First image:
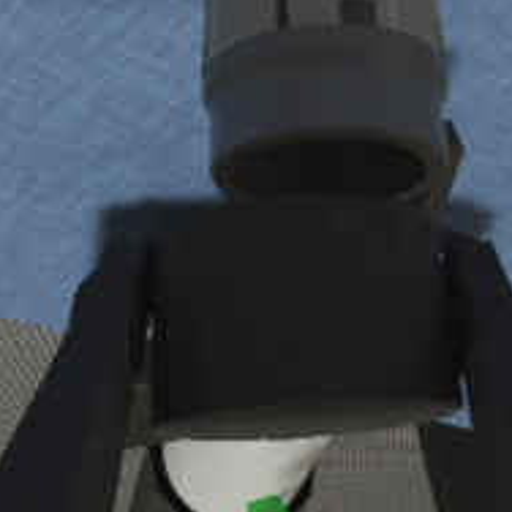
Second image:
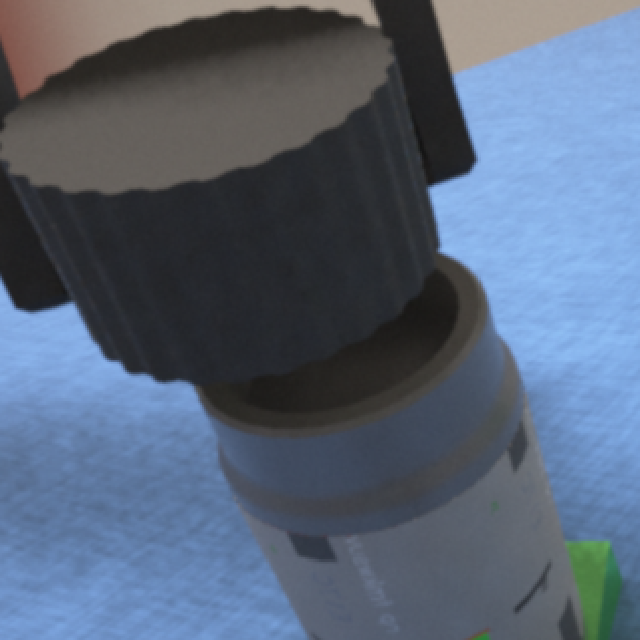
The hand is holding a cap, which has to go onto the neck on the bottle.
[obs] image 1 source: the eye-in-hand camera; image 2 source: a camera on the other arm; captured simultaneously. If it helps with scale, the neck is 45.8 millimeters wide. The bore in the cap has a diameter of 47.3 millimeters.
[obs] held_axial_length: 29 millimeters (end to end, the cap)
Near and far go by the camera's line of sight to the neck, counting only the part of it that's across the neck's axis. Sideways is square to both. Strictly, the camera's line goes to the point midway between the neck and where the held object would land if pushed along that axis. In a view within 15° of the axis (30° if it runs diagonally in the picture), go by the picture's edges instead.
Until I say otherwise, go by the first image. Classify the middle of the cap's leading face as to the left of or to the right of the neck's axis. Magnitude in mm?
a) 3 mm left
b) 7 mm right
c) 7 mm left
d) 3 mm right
c
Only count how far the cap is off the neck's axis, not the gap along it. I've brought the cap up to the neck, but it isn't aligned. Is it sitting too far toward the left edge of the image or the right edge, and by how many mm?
The left edge, 7 mm
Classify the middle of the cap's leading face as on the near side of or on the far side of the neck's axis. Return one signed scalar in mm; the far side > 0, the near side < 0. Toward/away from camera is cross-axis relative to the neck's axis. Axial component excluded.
-2
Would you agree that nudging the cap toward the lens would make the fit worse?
Yes
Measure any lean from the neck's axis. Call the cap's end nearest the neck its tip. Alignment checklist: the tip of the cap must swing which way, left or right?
right
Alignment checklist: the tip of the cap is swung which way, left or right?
left
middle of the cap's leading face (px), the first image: (296, 240)
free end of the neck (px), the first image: (329, 177)
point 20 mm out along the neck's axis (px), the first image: (335, 285)
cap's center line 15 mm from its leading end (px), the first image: (301, 328)
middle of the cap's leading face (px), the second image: (267, 270)
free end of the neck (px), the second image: (338, 327)
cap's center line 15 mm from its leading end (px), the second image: (234, 182)
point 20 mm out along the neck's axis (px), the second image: (297, 219)
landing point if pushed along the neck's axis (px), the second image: (294, 334)
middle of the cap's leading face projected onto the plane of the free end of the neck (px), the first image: (294, 175)
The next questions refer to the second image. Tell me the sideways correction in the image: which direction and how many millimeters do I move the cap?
Right, 7 mm
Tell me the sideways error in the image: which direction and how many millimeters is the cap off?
Left, 7 mm
